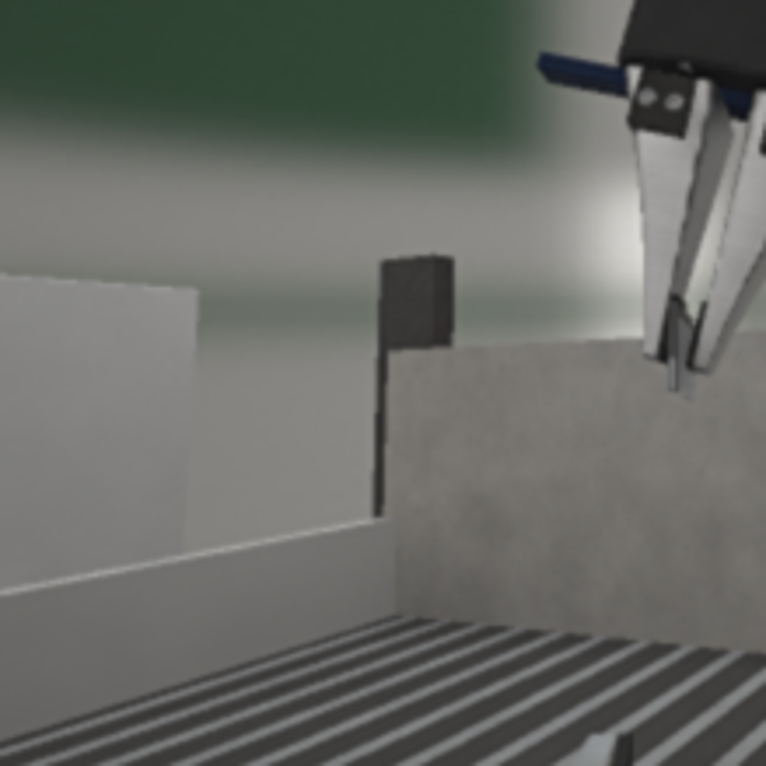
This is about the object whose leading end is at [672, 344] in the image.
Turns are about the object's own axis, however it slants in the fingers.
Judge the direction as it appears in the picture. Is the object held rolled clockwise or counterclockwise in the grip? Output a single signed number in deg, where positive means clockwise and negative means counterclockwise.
-15
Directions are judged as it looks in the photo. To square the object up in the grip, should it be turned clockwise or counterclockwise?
clockwise
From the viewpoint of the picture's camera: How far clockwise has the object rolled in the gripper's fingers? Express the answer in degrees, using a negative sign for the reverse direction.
-15
